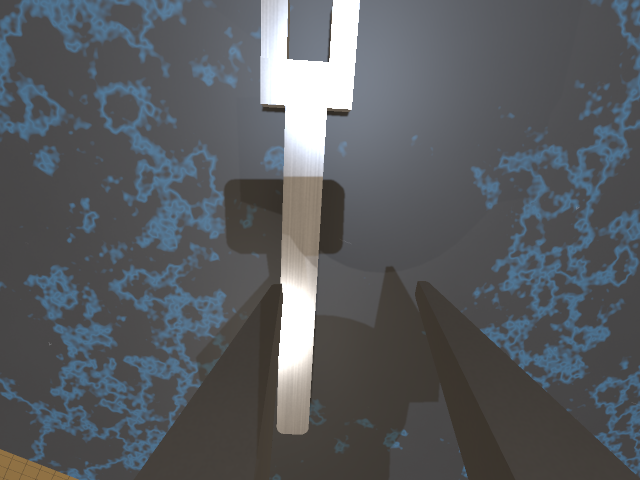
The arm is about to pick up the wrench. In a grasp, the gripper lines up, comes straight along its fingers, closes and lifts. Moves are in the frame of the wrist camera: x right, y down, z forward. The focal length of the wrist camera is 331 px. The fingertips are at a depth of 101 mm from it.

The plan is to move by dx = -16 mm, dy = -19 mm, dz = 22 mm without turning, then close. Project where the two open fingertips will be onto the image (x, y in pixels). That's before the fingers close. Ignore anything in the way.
(245, 230) and (355, 228)

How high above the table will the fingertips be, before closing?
6 mm

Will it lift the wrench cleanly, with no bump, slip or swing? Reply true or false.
true
